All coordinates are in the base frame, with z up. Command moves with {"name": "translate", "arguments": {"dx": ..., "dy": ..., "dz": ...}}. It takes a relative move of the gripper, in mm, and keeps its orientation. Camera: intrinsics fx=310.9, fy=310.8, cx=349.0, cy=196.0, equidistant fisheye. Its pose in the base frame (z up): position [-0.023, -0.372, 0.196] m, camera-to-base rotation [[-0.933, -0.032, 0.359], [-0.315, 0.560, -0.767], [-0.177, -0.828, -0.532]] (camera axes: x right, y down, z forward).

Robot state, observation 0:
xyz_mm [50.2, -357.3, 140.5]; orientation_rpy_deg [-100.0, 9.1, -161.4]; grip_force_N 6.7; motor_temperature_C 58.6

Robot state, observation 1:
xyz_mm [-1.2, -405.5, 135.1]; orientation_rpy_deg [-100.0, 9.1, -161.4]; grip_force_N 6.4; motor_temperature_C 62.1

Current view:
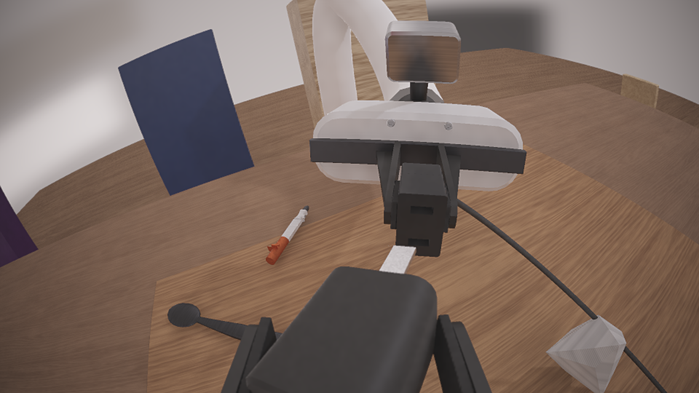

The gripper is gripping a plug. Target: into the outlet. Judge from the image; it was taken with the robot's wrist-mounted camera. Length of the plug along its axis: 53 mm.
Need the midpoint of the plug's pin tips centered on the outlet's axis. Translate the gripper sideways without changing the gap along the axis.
{"name": "translate", "arguments": {"dx": -3.7, "dy": -0.6, "dz": 0.2}}
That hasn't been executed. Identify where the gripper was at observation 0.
[50.2, -357.3, 140.5]
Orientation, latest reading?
[-100.0, 9.1, -161.4]
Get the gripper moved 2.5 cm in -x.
{"name": "translate", "arguments": {"dx": -25.0, "dy": 0.0, "dz": 0.0}}
